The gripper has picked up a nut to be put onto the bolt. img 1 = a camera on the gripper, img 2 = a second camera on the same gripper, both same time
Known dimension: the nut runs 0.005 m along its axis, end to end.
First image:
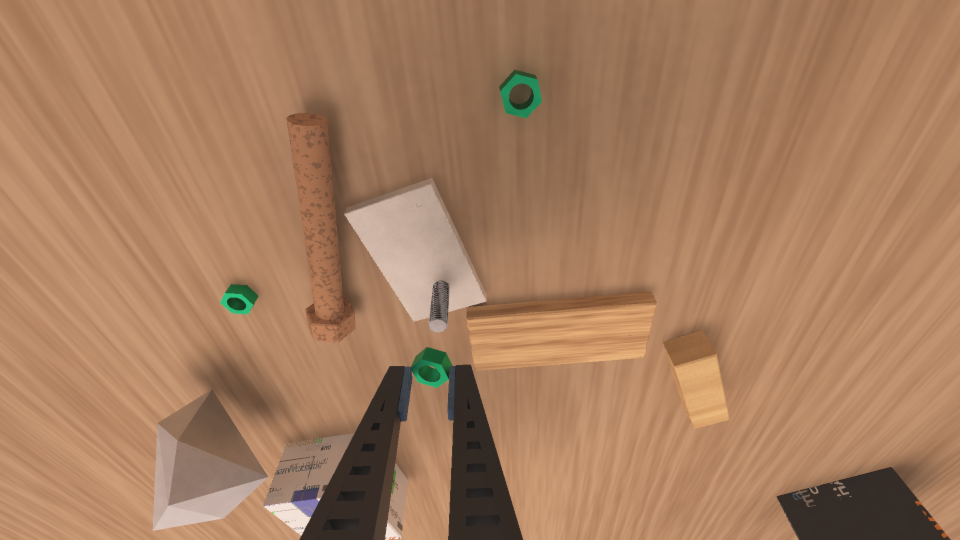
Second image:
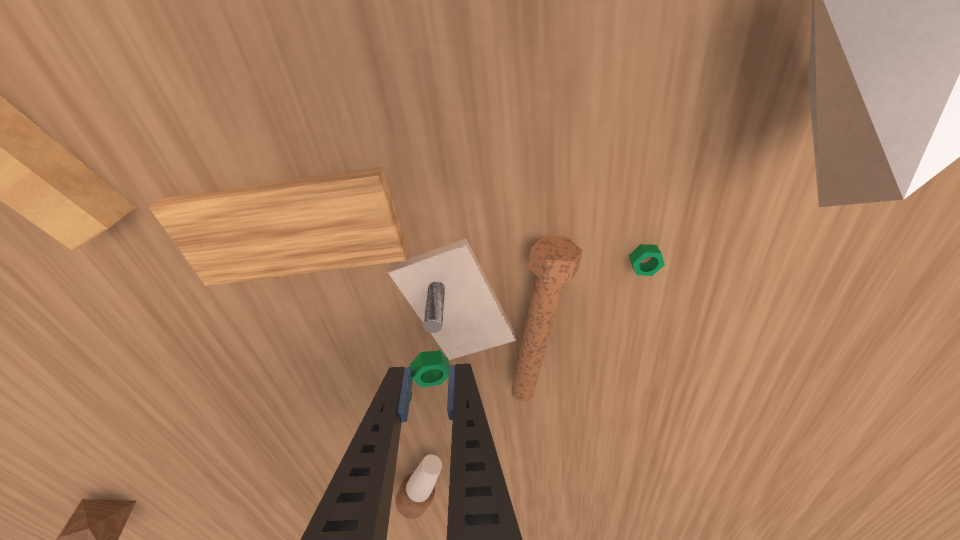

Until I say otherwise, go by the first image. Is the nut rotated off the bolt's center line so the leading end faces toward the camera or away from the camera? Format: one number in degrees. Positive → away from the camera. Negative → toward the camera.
+3
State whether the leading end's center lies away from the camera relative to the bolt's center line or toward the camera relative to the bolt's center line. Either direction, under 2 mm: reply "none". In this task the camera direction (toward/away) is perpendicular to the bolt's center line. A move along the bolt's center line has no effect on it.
none
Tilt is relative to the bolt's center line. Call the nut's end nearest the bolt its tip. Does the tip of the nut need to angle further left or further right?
Further left
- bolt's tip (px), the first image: [437, 326]
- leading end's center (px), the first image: [434, 360]
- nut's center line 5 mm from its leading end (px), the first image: [429, 373]
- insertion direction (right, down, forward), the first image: [-0.02, -0.62, 0.79]
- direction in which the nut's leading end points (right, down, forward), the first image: [0.20, -0.54, 0.82]
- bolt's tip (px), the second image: [432, 326]
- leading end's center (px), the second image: [429, 361]
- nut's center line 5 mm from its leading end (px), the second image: [431, 375]
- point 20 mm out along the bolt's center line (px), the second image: [427, 380]
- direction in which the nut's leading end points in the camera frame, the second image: [-0.25, -0.65, 0.72]
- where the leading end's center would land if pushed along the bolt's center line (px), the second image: [432, 326]
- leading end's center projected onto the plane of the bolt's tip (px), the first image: [437, 326]
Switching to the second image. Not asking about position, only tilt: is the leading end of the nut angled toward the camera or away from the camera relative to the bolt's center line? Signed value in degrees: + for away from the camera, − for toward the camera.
-2
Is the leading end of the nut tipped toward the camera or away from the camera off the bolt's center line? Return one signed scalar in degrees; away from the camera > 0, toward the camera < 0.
-2
